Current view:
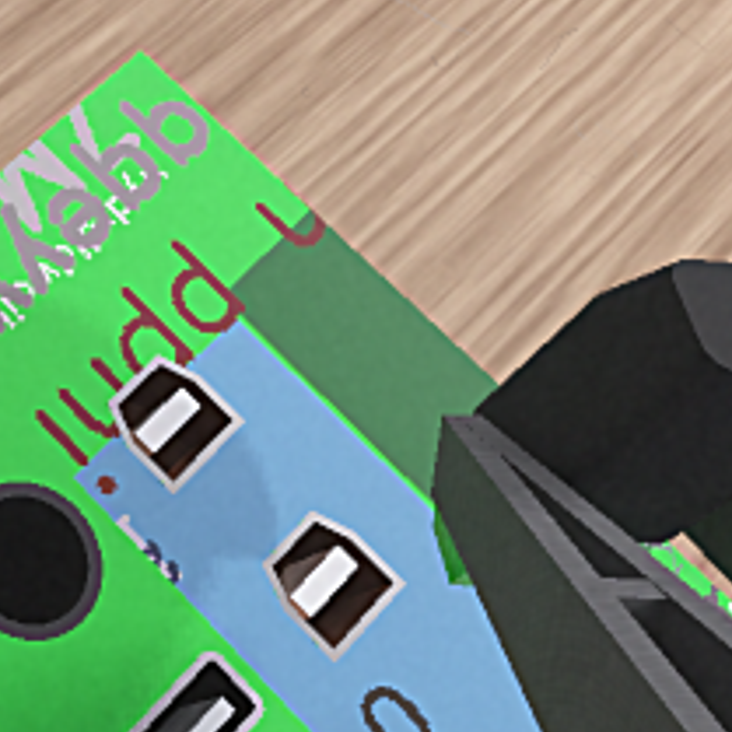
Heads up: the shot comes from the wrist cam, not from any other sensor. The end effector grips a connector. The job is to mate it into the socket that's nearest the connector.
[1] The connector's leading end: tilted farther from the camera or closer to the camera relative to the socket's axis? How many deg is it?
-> 8 deg closer

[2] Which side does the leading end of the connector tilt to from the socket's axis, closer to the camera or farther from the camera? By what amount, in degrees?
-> 8 deg closer

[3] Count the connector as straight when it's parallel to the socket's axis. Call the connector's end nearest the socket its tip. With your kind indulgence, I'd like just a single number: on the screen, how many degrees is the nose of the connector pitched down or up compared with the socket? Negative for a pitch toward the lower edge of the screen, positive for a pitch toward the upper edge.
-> -11°

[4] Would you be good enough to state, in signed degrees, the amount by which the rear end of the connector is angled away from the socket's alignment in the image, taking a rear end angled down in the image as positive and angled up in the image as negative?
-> -11°

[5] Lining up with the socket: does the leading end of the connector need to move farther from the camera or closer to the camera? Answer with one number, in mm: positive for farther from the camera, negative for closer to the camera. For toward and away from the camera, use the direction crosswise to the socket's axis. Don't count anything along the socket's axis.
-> -4.4

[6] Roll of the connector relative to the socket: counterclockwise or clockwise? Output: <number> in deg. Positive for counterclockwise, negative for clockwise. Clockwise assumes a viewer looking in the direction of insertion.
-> -42
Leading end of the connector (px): [484, 541]
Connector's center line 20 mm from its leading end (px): [631, 424]
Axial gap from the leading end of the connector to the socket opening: 18.2 mm
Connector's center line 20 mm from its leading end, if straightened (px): [634, 488]
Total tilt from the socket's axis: 13 deg
